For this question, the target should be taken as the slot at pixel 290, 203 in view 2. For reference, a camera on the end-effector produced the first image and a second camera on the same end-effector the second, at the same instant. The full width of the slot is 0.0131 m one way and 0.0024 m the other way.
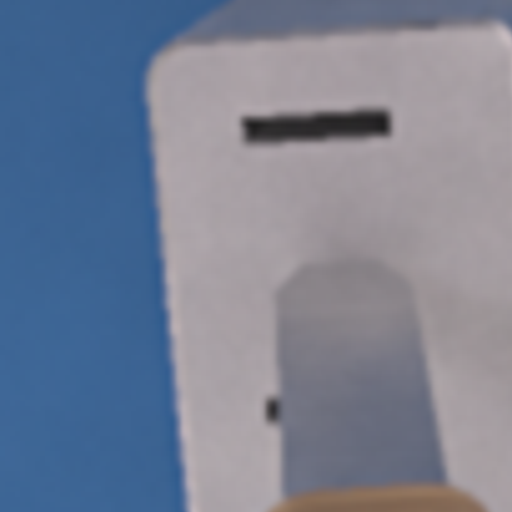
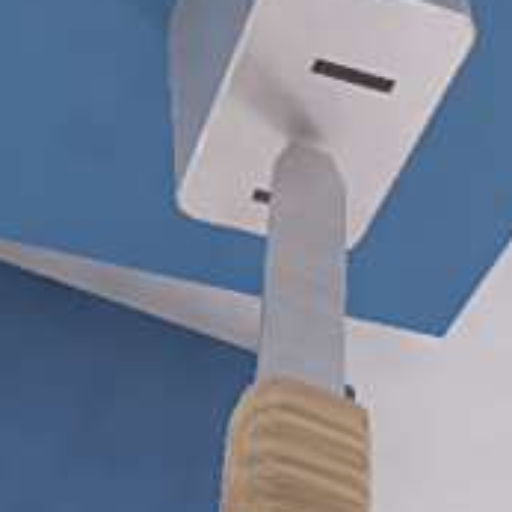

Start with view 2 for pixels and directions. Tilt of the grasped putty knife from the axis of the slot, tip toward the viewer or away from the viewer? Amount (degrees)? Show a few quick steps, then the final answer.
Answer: Tip at [310, 148]
50 mm back along its center line: [302, 348]
If it were straight, that would be at [343, 393]
The difference has a component of 44.9 px toward the viewer
At about 5.04 px/mm, that's 44.9 / 5.04 = 8.9 mm
Its back end leans asin(8.9 / 50) = 10° that way, so its tip points away from the viewer
Answer: 10° away
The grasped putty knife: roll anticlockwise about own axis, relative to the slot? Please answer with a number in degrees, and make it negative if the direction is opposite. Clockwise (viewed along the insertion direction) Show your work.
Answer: Across its tip, its midline runs from [291, 140] to [330, 156]
Matched to the slot, that would run from [291, 141] to [330, 156]
So it's rolled about 1° clockwise
Answer: -1
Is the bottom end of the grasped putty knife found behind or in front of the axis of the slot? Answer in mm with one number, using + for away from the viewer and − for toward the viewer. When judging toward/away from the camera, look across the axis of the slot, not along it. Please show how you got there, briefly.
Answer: View 2: tip at [310, 148], slot at [290, 203]
View 1: tip at [340, 264], slot at [316, 126]
Let g be the gap along the axis, d the offset away from view 2's camera, and s the offset to the right in view 2
s ≈ 4.3 mm
In view 2 it looks -7.5 mm out along the axis: 0.66 g + 0.75 d - 0.01 s = -7.5
In view 1 it looks 9.5 mm across the axis (right is positive): -0.96 d - 0.26 s = 9.5
Solving: g = 1.3 mm, d = -11.1 mm
Answer: -11.1
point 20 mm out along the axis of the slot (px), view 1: [279, 169]
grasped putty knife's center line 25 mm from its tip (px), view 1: [351, 364]
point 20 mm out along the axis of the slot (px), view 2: [300, 291]
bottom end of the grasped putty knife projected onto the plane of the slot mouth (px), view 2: [310, 144]
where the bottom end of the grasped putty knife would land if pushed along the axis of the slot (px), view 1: [342, 262]
